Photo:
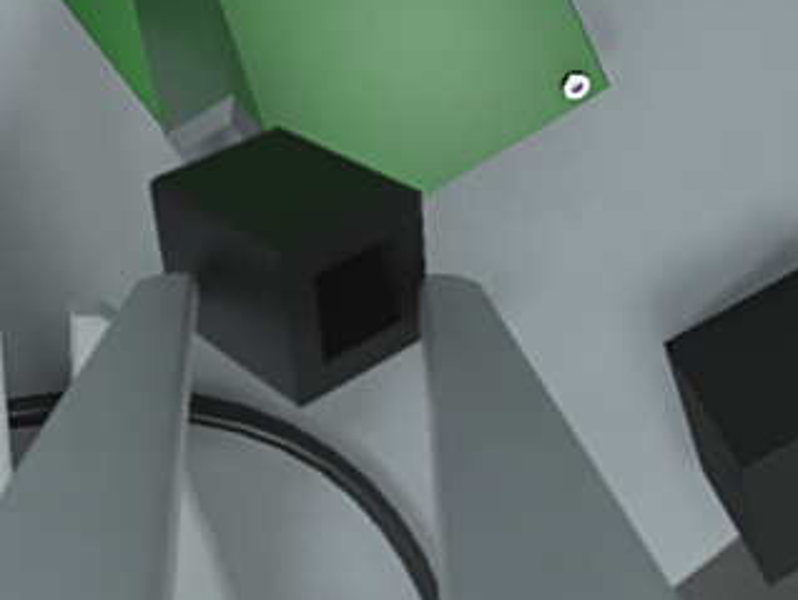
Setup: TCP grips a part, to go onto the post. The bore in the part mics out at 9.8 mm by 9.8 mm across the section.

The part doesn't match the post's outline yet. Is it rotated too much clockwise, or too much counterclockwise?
It's rotated too much clockwise.
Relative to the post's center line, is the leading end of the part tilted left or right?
Left
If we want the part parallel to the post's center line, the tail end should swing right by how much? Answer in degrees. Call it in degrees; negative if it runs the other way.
-27
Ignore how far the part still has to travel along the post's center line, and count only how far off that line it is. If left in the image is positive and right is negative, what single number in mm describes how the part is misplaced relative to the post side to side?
+2 mm
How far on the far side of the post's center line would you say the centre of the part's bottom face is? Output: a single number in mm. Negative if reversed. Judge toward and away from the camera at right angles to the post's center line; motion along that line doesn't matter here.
1
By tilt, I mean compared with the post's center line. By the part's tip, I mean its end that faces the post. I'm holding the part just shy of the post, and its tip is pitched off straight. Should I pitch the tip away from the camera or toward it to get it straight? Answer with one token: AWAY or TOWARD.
TOWARD
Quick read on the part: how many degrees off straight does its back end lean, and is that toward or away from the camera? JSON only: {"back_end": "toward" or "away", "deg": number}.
{"back_end": "toward", "deg": 7}
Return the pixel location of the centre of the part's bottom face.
(225, 221)
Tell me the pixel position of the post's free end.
(221, 151)
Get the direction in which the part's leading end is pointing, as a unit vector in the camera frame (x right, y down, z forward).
[-0.62, -0.24, 0.75]
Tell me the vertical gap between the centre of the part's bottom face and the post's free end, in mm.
11
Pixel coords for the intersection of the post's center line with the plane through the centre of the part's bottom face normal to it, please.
(239, 213)
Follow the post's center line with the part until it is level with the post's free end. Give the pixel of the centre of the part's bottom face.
(208, 159)
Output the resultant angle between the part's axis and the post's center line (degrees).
28
